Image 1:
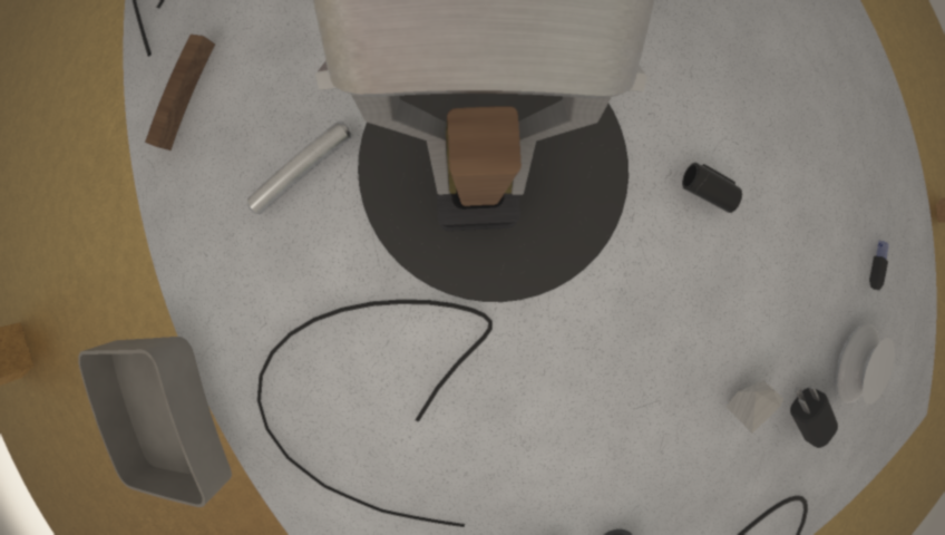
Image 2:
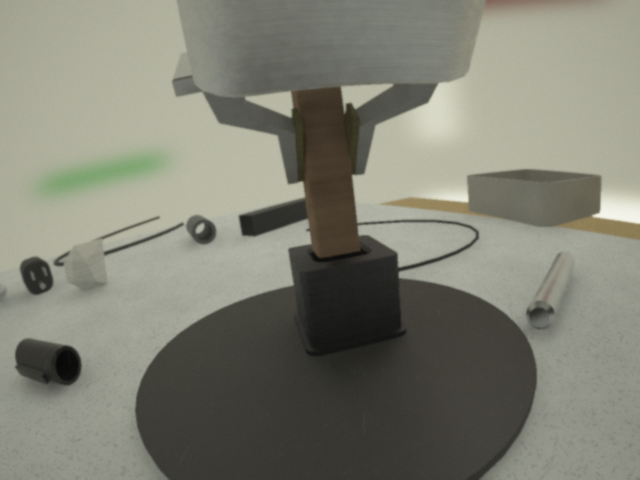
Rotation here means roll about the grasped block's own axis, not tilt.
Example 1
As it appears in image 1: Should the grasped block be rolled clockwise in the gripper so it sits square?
yes

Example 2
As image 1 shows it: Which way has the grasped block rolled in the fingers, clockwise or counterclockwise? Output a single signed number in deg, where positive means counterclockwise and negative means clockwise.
3
